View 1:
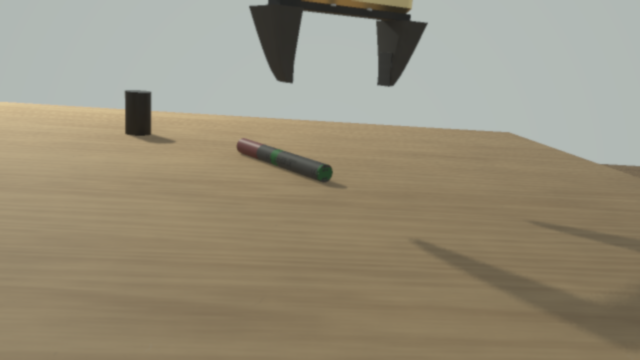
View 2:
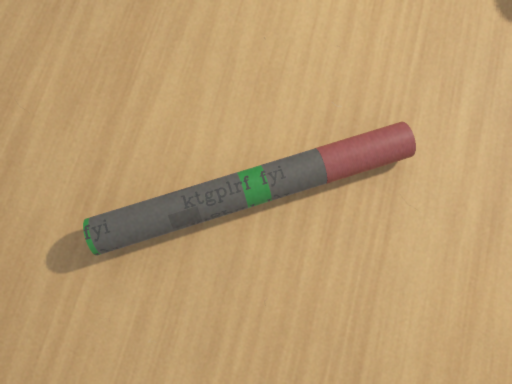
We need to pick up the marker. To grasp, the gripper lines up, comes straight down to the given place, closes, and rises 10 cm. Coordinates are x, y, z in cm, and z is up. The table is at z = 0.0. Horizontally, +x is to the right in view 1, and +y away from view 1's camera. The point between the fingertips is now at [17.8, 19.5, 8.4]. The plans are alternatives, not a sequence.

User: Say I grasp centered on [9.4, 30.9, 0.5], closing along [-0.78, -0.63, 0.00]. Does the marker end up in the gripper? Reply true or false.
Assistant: true

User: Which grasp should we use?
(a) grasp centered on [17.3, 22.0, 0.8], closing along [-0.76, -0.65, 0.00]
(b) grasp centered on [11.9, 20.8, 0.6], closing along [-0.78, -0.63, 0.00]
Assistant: (a)

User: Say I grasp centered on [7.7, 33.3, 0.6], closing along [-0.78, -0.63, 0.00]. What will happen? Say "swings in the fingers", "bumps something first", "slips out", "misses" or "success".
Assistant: misses

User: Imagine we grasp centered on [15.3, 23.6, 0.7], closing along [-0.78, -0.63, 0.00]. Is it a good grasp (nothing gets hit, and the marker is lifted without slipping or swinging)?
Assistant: Yes.

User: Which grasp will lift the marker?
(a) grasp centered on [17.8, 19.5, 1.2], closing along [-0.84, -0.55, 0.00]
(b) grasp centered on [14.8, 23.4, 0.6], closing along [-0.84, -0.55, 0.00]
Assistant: (b)

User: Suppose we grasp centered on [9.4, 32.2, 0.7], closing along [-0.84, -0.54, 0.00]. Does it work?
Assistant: Yes.

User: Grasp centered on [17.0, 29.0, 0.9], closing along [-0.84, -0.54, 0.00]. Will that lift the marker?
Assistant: No.
